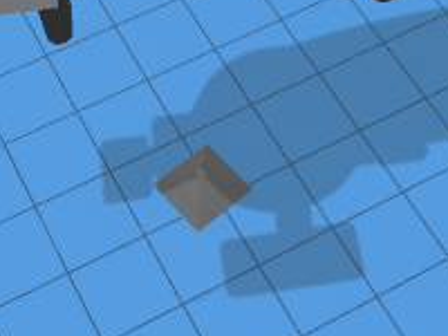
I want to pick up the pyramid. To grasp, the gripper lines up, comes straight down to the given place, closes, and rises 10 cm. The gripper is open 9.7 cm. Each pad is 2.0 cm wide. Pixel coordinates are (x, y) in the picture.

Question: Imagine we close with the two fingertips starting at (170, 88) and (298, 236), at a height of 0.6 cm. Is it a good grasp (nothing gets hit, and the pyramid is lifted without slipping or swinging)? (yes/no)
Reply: no
